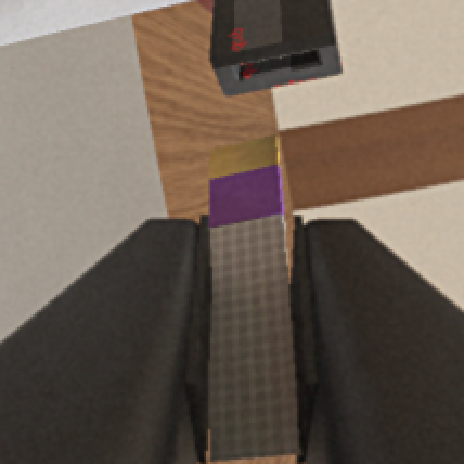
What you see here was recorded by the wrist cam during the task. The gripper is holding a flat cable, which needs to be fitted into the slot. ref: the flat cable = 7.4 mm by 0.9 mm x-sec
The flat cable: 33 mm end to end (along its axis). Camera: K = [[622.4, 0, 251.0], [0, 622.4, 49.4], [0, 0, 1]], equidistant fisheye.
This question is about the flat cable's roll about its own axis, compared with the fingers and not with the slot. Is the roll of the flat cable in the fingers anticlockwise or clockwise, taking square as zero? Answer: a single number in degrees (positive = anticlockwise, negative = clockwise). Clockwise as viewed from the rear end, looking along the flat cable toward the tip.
18

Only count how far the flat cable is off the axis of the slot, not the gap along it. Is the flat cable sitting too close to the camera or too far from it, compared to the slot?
Too far

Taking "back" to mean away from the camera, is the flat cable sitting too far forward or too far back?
too far back

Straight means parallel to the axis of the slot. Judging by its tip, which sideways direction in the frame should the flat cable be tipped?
Right

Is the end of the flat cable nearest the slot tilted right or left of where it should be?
left

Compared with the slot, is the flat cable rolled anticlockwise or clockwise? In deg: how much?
Anticlockwise, 3°

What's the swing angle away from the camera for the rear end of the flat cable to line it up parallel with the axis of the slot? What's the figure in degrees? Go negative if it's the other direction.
1
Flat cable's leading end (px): (243, 144)
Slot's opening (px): (277, 65)
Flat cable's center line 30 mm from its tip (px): (253, 424)
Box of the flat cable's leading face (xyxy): [209, 134, 278, 154]
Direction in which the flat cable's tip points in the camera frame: [-0.03, -0.65, 0.76]
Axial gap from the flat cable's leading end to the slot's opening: 1.2 mm
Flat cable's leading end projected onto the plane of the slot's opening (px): (243, 136)
